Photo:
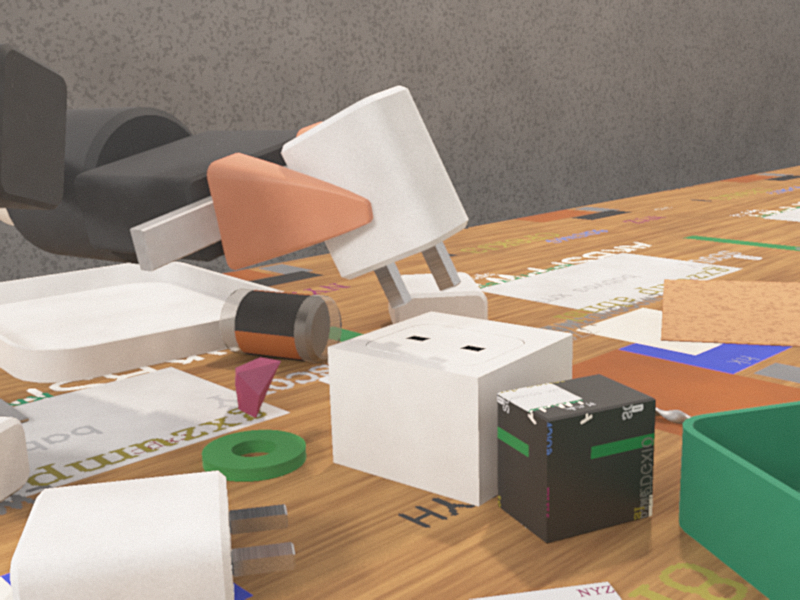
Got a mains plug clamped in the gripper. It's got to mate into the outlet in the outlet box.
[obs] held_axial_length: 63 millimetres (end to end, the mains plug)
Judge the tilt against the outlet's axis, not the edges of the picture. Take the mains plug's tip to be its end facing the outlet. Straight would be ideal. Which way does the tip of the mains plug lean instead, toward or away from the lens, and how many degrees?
Toward the lens, 5°

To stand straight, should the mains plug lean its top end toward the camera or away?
toward

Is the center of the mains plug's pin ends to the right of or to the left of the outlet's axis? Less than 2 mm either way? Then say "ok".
Left

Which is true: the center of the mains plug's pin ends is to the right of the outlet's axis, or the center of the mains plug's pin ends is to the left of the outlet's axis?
Left

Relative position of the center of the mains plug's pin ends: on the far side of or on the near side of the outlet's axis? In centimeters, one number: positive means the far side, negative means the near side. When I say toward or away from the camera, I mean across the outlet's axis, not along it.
0.04

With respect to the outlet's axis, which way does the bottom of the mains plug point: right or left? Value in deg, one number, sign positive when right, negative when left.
24

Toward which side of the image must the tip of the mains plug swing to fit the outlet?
Left

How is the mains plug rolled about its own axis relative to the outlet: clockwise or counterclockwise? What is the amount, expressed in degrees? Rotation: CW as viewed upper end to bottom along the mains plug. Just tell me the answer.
0 degrees

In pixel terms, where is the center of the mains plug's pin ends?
(426, 296)

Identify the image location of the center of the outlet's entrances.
(445, 343)

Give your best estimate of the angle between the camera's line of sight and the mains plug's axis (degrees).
83 degrees

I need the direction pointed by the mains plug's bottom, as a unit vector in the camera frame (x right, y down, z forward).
[0.43, 0.89, 0.13]

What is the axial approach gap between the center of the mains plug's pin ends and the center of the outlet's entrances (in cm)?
1.56 cm

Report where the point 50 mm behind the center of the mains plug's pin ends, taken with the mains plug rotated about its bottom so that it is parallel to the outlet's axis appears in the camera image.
(422, 138)

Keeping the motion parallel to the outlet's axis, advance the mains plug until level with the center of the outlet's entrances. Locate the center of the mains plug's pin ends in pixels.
(427, 343)
